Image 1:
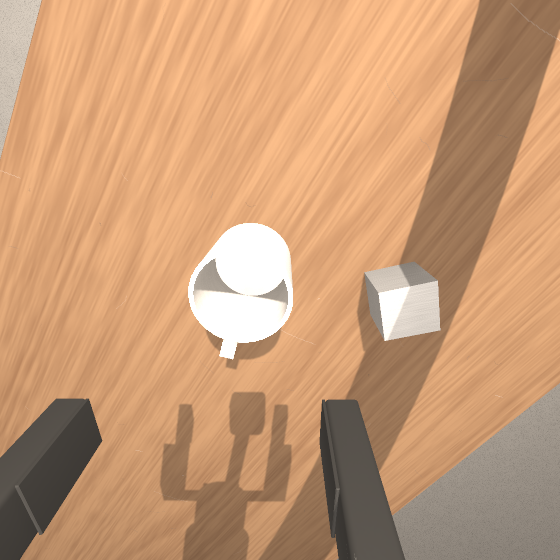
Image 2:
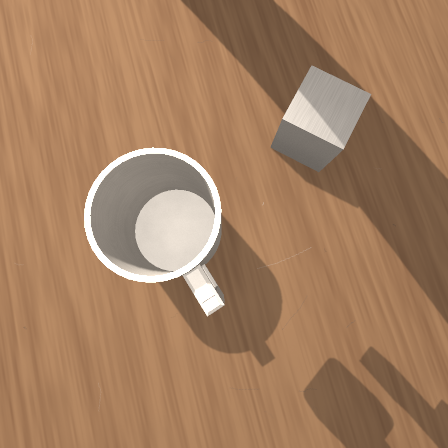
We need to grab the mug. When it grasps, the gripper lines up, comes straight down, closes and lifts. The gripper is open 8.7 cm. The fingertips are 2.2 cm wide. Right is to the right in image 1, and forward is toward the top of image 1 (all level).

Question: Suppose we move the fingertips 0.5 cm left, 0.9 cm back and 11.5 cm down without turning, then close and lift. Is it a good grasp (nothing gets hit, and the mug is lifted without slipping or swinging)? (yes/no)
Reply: yes
